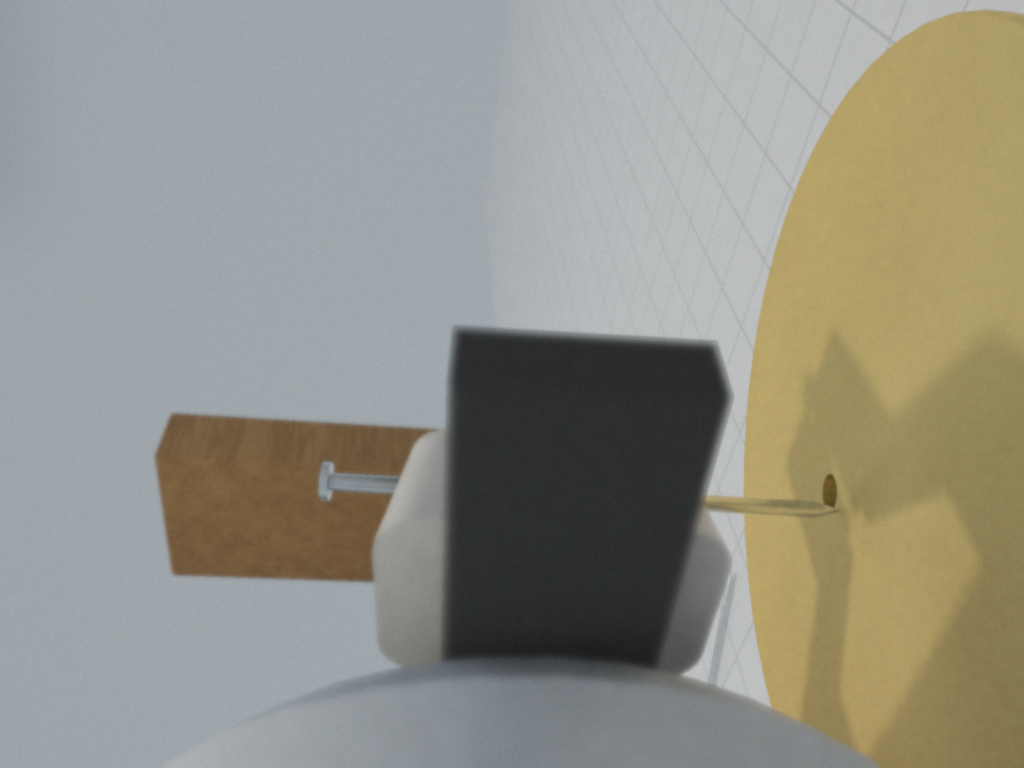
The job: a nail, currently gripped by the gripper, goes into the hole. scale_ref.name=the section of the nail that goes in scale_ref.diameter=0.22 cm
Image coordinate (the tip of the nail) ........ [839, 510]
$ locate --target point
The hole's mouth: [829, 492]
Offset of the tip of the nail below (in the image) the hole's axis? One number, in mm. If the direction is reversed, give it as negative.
2
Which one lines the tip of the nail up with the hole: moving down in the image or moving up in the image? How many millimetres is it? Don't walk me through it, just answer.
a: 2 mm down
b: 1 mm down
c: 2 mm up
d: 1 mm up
c
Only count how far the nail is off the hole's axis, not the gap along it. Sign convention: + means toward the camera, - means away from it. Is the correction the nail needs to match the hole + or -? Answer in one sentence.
The correction is -.
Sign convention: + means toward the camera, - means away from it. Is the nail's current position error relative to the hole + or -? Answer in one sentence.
The error is +.
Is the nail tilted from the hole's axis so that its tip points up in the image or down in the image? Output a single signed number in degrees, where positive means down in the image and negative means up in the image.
0
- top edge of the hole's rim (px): [829, 473]
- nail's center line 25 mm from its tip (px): [647, 499]
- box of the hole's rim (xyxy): [822, 473, 837, 510]
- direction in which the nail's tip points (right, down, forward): [1.00, 0.06, 0.04]
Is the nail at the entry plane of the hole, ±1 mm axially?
yes
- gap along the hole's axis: 0 mm
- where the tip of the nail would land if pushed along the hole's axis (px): [840, 511]
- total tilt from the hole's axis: 0 degrees
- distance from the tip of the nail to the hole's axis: 4 mm
